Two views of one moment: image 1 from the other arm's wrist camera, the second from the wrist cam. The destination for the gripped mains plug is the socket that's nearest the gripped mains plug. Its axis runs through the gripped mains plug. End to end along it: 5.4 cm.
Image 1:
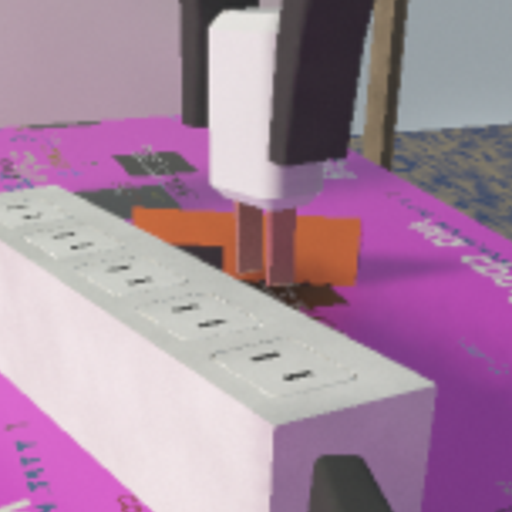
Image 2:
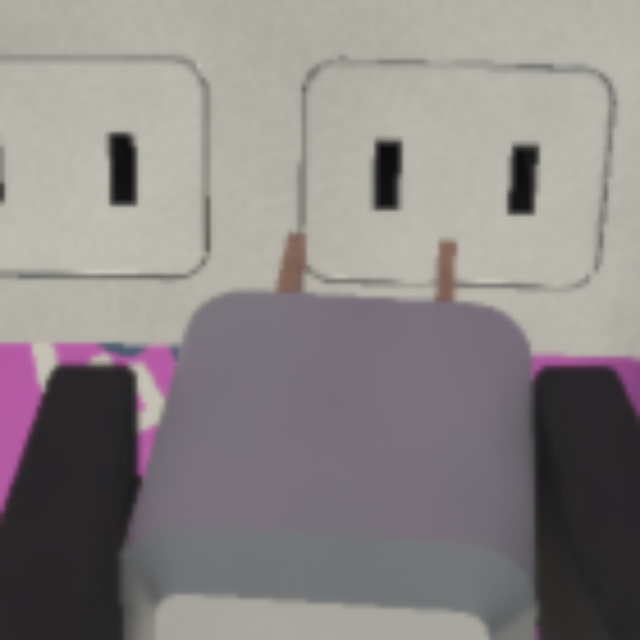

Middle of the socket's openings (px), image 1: (281, 366)
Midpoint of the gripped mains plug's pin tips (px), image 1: (264, 278)
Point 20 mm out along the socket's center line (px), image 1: (286, 279)
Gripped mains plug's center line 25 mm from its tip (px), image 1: (265, 161)
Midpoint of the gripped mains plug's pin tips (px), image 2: (371, 267)
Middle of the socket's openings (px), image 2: (455, 177)
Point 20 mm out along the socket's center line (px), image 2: (465, 276)
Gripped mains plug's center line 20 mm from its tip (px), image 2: (356, 386)
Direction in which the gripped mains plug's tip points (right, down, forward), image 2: [0.09, -0.56, 0.83]
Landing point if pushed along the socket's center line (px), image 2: (369, 179)
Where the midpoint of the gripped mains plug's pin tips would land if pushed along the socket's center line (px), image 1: (260, 354)
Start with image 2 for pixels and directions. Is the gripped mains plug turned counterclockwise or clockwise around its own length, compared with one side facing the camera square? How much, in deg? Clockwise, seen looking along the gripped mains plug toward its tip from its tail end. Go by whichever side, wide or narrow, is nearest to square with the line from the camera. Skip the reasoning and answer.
5 degrees counterclockwise
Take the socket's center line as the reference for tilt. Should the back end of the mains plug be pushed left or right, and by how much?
Right, 4°
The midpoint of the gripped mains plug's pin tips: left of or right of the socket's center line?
Left
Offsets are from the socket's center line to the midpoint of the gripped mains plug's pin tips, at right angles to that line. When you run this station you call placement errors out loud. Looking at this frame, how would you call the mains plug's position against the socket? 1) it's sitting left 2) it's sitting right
1
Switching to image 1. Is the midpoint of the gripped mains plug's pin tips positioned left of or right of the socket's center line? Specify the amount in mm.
4.9 mm left
